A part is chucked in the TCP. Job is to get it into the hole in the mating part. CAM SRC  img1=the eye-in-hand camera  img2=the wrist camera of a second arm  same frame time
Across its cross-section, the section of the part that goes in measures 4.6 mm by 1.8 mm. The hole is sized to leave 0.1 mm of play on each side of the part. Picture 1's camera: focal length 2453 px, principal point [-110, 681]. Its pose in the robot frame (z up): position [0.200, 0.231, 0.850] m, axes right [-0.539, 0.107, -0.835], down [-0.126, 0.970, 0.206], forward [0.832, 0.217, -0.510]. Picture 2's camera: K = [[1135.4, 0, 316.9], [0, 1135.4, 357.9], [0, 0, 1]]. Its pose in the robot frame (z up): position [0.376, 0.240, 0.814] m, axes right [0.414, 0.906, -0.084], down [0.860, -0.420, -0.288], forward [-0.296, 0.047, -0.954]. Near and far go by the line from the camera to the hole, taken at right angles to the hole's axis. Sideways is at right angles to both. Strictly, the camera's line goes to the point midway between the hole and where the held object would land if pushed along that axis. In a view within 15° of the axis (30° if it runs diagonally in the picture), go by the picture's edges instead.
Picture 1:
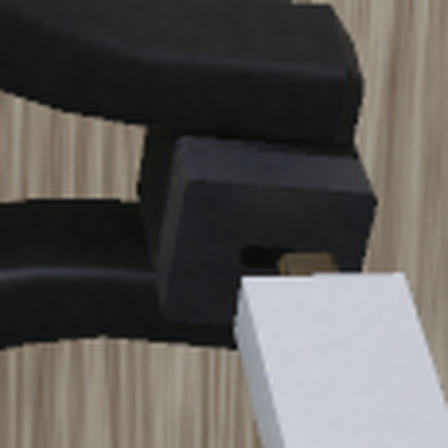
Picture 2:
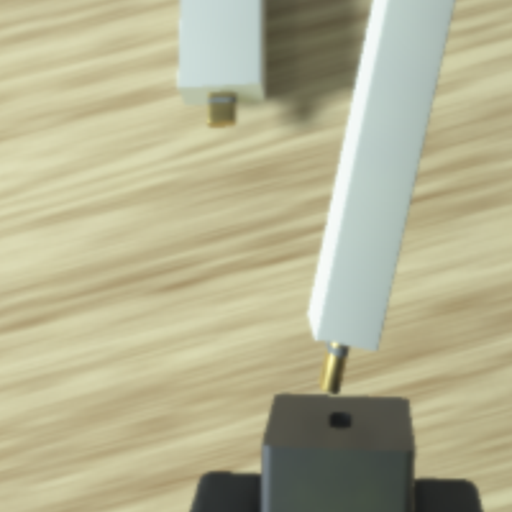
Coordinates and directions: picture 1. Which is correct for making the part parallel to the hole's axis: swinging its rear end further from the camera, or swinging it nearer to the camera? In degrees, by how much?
Nearer, 10.8°
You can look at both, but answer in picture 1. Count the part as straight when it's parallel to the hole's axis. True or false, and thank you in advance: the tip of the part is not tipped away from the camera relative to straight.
True
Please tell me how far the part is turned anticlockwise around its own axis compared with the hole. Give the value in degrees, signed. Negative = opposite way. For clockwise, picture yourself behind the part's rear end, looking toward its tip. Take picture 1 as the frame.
4.7
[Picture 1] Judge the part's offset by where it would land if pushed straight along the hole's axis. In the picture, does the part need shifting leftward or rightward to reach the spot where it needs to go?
It needs shifting leftward.
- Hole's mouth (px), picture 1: [268, 258]
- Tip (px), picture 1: [306, 261]
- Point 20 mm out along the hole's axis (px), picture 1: [306, 385]
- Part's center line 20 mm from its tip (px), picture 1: [354, 430]
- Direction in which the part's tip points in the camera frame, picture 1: [-0.06, -0.74, 0.67]
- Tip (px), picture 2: [328, 387]
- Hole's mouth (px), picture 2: [340, 420]
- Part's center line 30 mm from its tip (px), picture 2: [402, 47]
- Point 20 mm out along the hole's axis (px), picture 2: [347, 190]
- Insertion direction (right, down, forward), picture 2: [-0.02, 0.97, 0.25]
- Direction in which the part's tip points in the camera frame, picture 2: [-0.20, 0.96, 0.19]
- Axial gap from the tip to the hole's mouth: 2.2 mm
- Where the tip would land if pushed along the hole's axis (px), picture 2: [328, 411]
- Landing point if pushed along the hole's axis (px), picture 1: [302, 248]
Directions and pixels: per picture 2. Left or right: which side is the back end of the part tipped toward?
Right
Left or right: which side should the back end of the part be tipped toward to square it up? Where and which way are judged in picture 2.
Left
